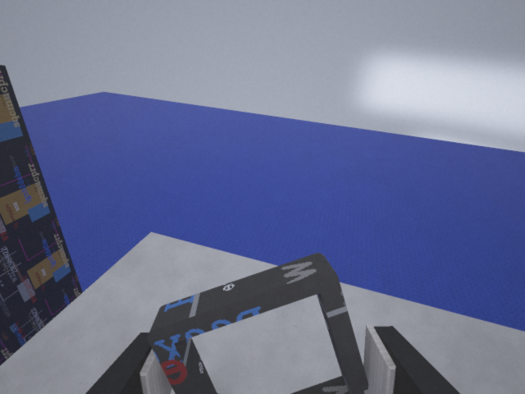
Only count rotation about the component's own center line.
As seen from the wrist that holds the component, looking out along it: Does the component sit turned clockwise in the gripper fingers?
no
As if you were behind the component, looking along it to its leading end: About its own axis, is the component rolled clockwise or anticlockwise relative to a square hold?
anticlockwise
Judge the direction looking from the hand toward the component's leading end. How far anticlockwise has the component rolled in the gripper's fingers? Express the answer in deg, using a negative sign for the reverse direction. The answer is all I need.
17
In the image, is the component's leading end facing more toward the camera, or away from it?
away
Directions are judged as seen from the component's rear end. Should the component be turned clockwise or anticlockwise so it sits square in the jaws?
clockwise
